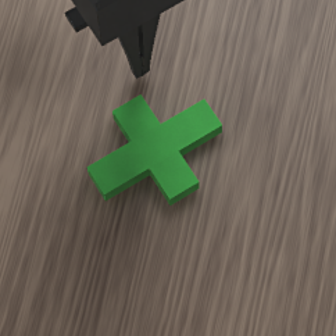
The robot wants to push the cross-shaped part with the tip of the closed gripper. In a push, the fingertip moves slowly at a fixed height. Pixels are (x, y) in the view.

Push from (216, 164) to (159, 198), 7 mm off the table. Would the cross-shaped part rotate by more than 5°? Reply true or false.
true
